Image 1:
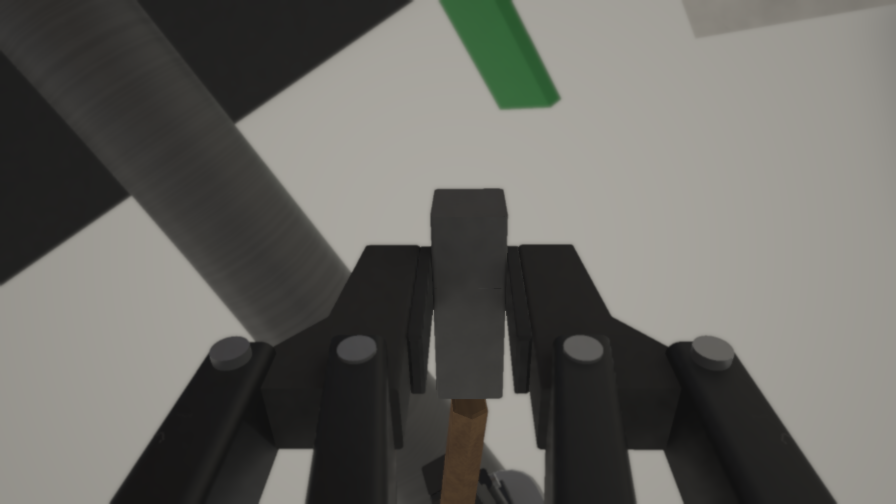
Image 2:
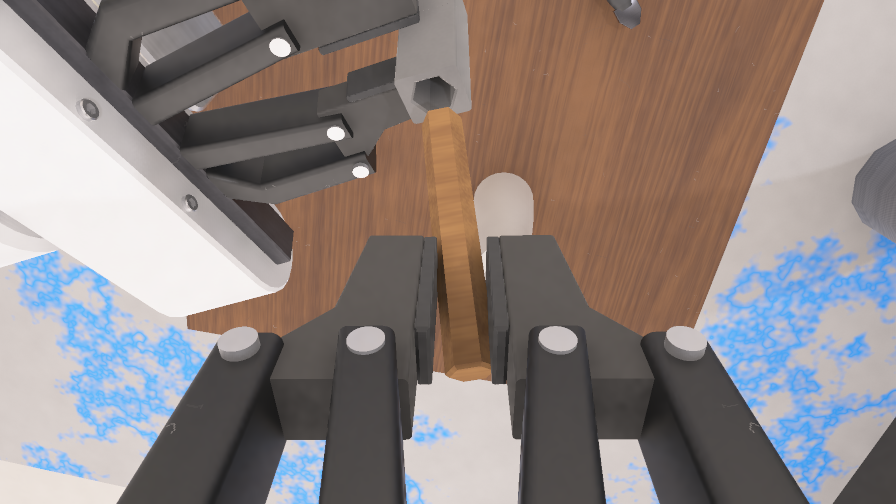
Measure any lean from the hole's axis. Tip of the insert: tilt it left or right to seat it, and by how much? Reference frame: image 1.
Left by 6°
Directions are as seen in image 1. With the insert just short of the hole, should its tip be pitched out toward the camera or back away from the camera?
Back away from the camera
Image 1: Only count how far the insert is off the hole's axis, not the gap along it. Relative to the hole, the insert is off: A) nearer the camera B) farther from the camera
B
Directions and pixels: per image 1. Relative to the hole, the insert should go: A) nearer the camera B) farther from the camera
A
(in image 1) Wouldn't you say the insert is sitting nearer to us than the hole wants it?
No
